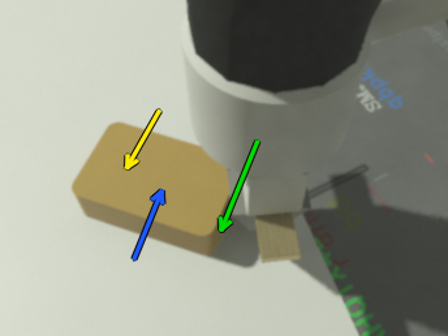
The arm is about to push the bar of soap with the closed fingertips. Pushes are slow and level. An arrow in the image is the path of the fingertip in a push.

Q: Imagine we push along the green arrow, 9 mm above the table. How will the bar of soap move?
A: It slides, and turns clockwise by about 40° (seen from above).
